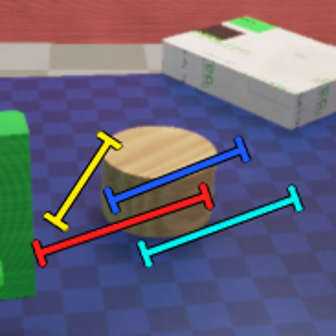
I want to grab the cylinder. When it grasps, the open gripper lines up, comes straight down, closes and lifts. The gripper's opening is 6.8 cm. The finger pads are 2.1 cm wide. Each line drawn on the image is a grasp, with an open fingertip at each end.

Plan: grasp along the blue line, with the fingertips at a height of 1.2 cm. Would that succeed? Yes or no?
Yes
